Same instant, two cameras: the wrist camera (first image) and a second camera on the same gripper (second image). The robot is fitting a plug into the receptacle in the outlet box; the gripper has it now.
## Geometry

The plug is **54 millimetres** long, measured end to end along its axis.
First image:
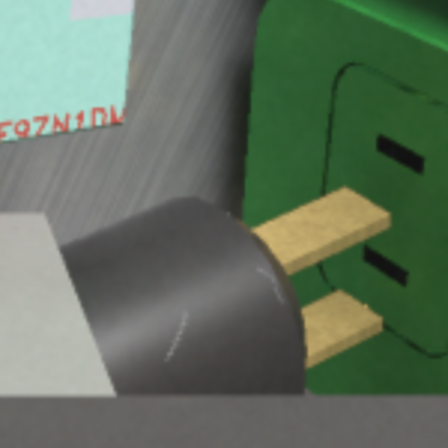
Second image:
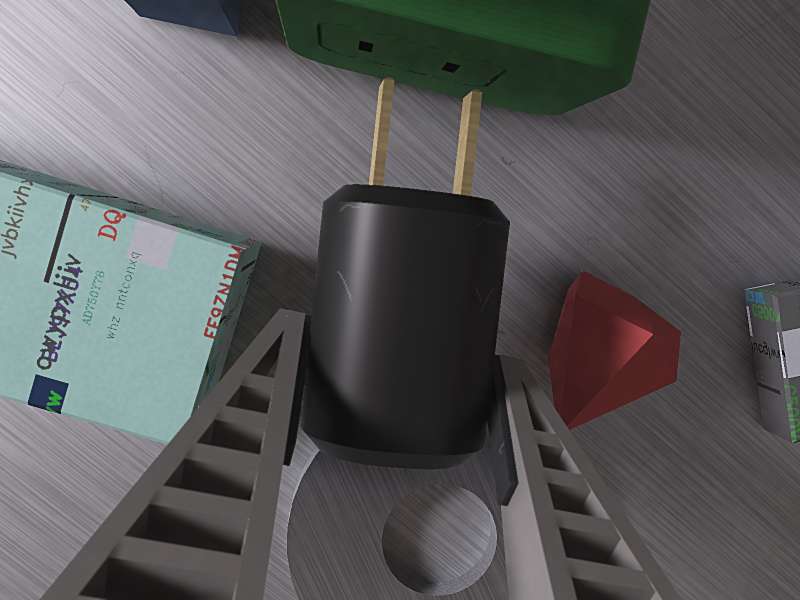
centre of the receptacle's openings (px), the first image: [392, 211]
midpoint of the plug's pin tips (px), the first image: [366, 258]
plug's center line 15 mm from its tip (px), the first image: [248, 315]
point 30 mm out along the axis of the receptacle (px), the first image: [140, 289]
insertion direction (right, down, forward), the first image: [0.88, -0.27, 0.39]
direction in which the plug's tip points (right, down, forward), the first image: [0.85, -0.38, 0.36]
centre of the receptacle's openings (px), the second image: [408, 57]
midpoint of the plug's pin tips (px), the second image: [430, 87]
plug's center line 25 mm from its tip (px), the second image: [411, 258]
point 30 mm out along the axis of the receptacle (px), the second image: [363, 258]
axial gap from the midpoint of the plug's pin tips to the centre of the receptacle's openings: 3.6 mm
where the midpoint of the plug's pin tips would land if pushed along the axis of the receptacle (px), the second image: [435, 62]
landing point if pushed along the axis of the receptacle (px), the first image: [394, 249]
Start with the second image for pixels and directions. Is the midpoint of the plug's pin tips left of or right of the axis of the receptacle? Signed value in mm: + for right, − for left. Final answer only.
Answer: +4.0
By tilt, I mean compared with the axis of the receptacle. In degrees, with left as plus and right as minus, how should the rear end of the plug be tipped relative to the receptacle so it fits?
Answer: +7°
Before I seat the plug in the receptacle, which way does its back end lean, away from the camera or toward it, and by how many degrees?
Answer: Toward the camera, by 2 degrees.
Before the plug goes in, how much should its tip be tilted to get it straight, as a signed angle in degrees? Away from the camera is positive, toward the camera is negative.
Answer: -2°
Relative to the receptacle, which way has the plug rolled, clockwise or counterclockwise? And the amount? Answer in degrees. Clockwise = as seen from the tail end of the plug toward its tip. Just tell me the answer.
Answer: 2 degrees clockwise
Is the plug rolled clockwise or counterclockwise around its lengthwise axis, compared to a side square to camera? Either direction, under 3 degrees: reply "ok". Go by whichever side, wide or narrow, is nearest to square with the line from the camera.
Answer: clockwise
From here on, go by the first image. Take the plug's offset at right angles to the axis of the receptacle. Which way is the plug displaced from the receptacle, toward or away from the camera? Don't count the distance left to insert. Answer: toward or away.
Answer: away
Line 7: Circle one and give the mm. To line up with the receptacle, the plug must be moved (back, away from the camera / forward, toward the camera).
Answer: Forward, toward the camera, 1.6 mm
